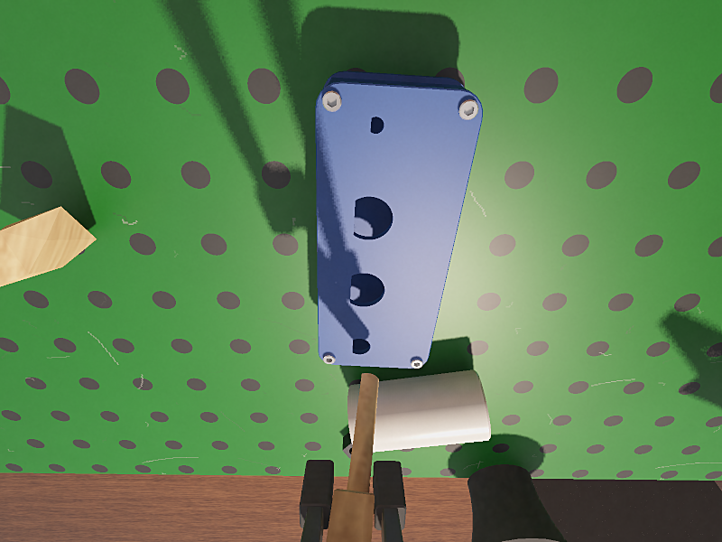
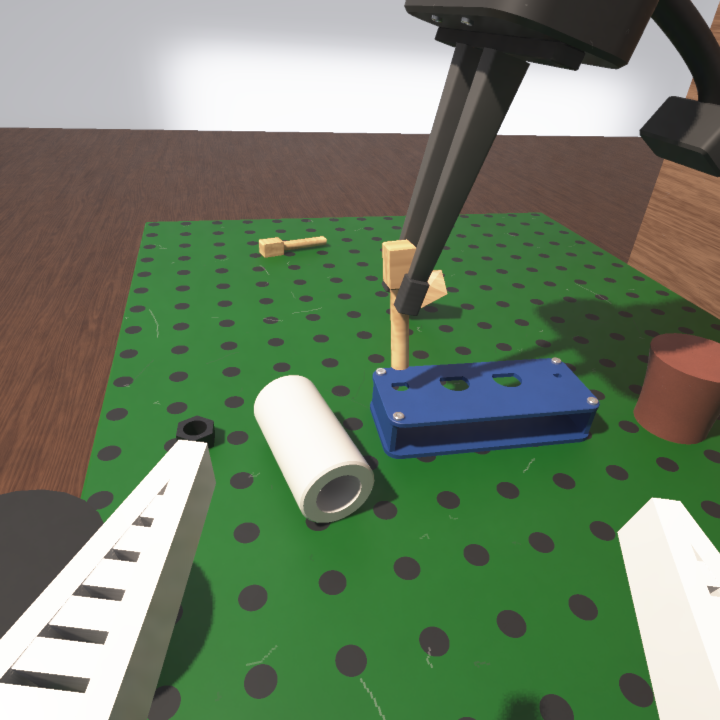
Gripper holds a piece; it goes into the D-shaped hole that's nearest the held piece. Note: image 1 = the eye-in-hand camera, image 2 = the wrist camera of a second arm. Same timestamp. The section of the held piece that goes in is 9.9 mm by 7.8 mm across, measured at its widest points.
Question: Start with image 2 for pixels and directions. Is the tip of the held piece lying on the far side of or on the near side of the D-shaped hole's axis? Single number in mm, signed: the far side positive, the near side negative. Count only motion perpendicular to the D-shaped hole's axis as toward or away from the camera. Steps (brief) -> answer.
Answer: Image 2: tip at [400, 366], D-shaped hole at [400, 385]
Image 1: tip at [367, 379], D-shaped hole at [359, 346]
Let g be the gap along the axis, d the offset away from image 2's camera, and s the offset to the right in image 2
s ≈ -1.3 mm
In image 2 it looks 11.0 mm out along the axis: 0.82 g + 0.57 d = 11.0
In image 1 it looks 4.2 mm across the axis (right is positive): -0.94 d + 0.35 s = 4.2
Solving: g = 16.9 mm, d = -5.0 mm
Answer: -5.0
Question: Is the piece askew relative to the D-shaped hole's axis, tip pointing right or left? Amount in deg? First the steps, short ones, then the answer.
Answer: Tip at [400, 366]
50 mm back along its center line: [399, 282]
If it were straight, that would be at [409, 285]
The difference has a component of 10.6 px left
At about 1.93 px/mm, that's 10.6 / 1.93 = 5.5 mm
Its back end leans asin(5.5 / 50) = 6° that way, so its tip points right
Answer: 6° right
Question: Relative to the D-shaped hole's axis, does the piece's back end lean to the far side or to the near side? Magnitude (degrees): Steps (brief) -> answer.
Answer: If it were straight, the piece would be seen about 57° from end-on
It's seen about 61° from end-on
Its back end leans 61 - 57 = 4° to the far side, so its tip points to the near side
Answer: 4° to the far side
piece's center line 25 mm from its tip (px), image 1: [361, 432]
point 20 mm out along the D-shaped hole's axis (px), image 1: [358, 380]
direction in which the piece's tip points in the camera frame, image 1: [0.11, -0.63, 0.77]
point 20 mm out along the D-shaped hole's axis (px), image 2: [403, 357]
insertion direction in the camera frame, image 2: [-0.06, 0.84, 0.54]
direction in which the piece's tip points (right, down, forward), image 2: [0.04, 0.88, 0.48]
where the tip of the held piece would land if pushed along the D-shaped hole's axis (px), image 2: [397, 390]
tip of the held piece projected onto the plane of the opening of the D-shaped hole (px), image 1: [367, 351]
